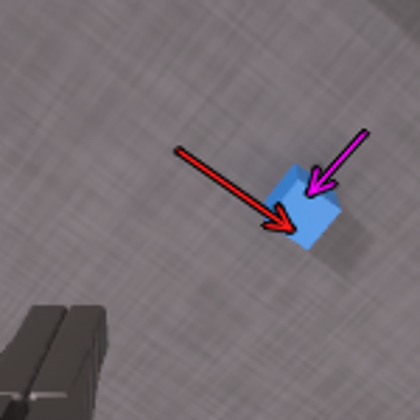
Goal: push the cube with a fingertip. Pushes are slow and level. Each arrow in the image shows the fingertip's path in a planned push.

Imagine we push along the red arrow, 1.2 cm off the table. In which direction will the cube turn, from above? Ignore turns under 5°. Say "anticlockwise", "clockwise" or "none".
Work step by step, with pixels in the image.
The push goes from [178, 151] to [290, 229].
In the image, it goes mostly right.
The center of mass is at [301, 205].
The push's line passes below the center of mass.
Pushing right, below the center of mass, turns it counterclockwise.
Answer: anticlockwise
